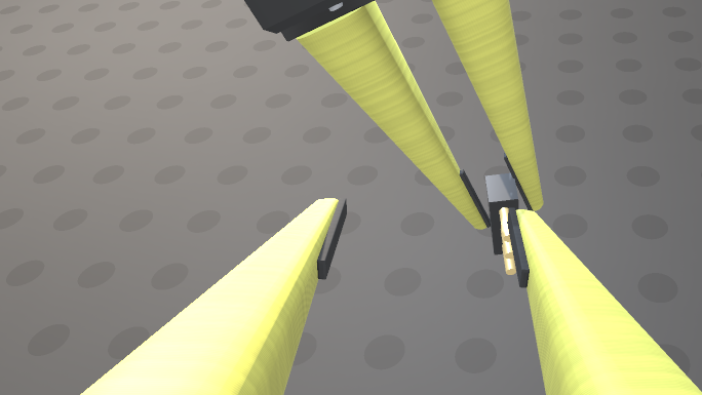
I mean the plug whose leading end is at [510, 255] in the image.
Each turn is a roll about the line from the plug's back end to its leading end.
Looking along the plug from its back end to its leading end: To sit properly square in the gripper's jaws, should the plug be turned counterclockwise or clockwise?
Clockwise
